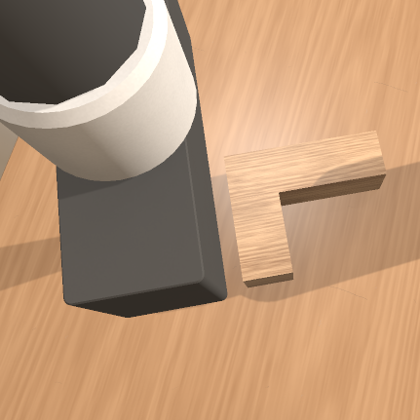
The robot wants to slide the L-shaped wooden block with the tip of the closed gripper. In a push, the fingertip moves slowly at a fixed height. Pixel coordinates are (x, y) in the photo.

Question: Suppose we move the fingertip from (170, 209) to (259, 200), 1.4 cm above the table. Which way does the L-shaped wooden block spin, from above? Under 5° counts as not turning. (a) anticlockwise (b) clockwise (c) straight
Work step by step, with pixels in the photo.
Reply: In the photo, it goes mostly right.
The center of mass is at (290, 195).
The push's line passes through the center of mass.
Pushing right, through the center of mass, slides it with almost no turn.
Answer: c
